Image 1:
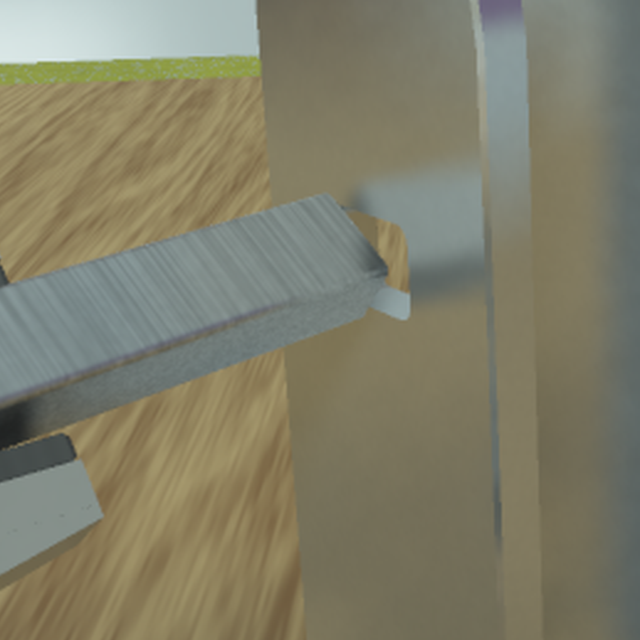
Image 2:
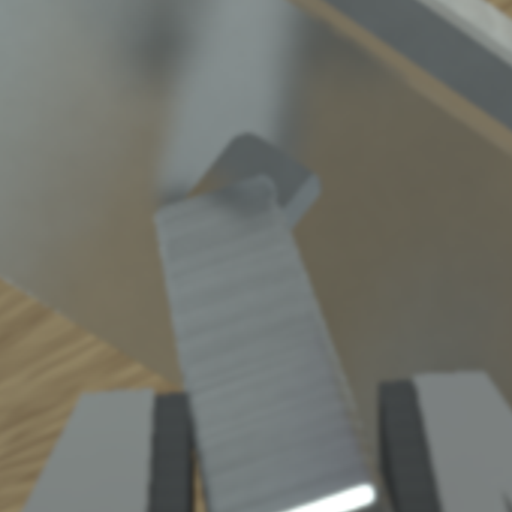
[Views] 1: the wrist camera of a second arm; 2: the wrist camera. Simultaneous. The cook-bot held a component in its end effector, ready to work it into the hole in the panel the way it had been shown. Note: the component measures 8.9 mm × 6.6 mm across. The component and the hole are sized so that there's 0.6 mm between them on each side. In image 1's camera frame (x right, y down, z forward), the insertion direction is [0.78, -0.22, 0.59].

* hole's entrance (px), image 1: [371, 262]
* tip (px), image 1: [346, 254]
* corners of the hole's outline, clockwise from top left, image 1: [333, 202], [406, 227], [411, 324], [339, 294]
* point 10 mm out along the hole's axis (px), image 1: [262, 290]
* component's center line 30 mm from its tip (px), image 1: [15, 363]
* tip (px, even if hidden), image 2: [223, 230]
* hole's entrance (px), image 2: [244, 205]
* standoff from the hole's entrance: 1 mm
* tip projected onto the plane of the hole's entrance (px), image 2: [223, 224]
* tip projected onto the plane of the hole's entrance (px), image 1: [356, 252]
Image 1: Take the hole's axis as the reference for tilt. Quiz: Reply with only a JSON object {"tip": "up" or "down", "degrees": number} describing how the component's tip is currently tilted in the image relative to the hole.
{"tip": "up", "degrees": 3}
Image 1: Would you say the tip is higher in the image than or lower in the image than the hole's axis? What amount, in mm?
higher, 1 mm
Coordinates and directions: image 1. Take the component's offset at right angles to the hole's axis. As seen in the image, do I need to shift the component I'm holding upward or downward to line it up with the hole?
downward
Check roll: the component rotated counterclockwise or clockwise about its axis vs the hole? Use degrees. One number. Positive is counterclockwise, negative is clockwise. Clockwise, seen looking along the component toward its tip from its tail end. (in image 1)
-37
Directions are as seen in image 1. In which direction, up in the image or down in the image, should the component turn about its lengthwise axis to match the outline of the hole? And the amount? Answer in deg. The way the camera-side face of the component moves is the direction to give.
up, 37 deg
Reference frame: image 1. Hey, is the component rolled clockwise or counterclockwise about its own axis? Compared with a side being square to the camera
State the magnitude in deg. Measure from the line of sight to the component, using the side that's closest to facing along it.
counterclockwise, 30 deg
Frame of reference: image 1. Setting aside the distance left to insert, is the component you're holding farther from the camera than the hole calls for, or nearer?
Farther
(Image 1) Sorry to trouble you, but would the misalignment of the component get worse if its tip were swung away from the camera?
Yes
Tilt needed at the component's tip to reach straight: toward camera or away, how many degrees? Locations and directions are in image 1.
Toward, 8°
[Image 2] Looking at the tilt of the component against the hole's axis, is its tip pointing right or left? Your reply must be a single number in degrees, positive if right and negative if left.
-6
